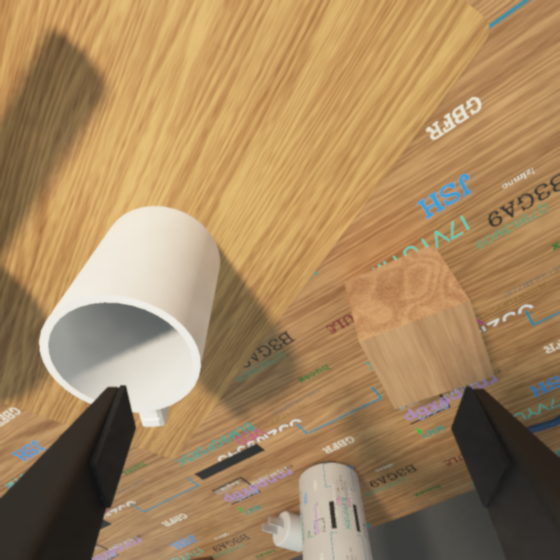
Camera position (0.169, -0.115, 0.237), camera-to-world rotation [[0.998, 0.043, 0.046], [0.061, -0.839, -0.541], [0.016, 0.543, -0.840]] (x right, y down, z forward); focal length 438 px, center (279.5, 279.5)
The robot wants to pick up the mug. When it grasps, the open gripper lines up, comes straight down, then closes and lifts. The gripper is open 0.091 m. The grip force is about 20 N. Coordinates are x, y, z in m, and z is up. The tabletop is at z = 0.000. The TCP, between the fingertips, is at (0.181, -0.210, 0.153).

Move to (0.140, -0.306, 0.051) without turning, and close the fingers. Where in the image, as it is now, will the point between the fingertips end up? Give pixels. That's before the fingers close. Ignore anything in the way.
(206, 378)

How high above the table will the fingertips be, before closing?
0.051 m

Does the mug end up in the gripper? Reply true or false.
true
